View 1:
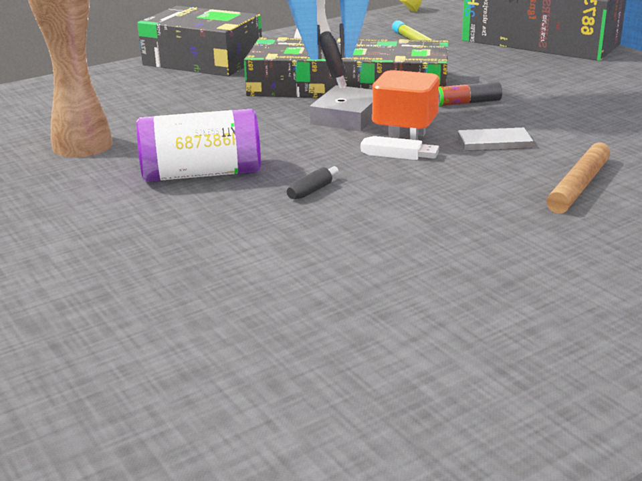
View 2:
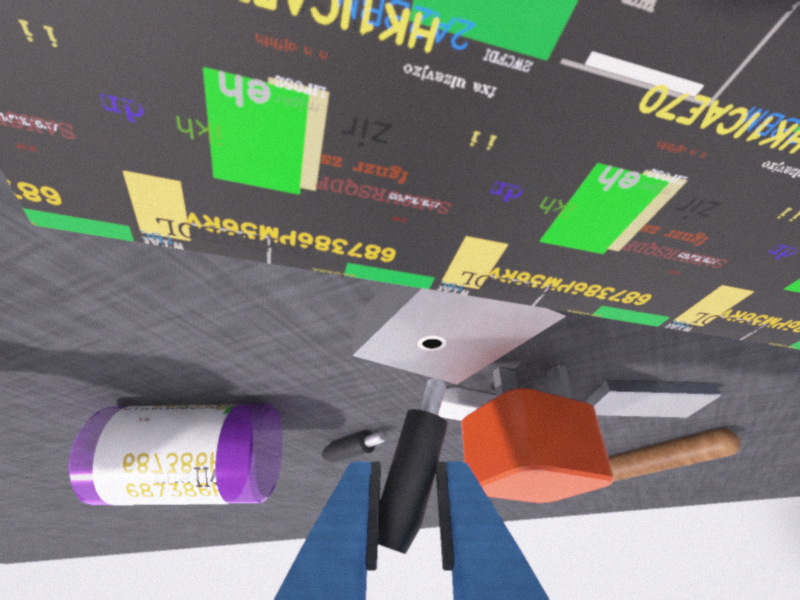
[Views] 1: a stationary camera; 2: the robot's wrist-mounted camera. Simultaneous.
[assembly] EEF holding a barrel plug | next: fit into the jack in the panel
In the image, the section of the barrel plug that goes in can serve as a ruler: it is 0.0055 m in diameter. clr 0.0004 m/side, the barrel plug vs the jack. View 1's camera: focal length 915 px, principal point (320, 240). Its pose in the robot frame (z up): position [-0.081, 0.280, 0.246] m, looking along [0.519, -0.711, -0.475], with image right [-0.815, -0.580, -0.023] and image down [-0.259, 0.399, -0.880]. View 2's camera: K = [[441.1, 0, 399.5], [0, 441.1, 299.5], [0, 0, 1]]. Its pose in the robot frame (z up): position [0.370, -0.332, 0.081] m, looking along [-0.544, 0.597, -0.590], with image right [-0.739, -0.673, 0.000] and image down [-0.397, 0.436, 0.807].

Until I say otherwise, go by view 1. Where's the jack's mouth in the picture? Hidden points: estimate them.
(341, 100)

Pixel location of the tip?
(343, 86)

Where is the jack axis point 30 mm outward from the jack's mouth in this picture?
(340, 61)

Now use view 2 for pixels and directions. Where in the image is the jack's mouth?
(432, 343)

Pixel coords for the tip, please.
(437, 381)

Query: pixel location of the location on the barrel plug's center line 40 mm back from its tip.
(395, 531)

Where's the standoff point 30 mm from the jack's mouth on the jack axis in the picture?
(437, 444)

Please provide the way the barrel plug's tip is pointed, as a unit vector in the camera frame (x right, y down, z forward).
[0.30, -0.82, 0.49]

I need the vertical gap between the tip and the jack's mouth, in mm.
11.2 mm

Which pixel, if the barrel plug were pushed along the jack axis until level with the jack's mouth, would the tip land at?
(435, 347)

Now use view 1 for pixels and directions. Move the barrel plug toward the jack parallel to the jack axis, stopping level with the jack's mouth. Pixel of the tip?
(343, 101)

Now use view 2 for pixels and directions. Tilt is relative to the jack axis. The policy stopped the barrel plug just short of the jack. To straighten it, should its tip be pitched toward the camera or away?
Its tip should be pitched away from the camera.

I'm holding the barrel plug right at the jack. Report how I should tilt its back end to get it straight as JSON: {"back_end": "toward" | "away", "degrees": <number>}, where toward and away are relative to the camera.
{"back_end": "toward", "degrees": 4}

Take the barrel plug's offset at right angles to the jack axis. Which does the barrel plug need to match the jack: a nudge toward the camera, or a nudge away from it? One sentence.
It needs a nudge toward the camera.

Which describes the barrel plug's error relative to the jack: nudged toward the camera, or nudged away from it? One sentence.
It's nudged away from the camera.

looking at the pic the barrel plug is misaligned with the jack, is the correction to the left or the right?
to the left

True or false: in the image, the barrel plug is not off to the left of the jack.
True

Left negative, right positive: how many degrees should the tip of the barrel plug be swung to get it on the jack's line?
-18°

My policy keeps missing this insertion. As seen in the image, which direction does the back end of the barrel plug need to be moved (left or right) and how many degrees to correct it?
Right, 18 degrees

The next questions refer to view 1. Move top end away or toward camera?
away

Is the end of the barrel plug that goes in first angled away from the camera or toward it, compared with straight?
away
